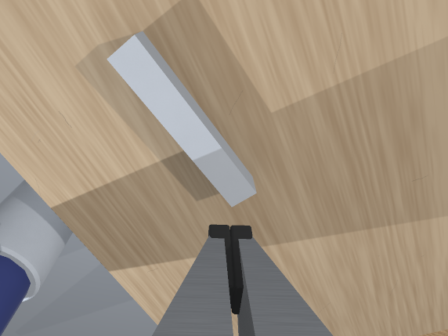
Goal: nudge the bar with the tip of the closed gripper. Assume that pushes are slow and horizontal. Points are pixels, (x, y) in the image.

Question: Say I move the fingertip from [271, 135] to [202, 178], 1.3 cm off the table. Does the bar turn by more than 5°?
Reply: Yes
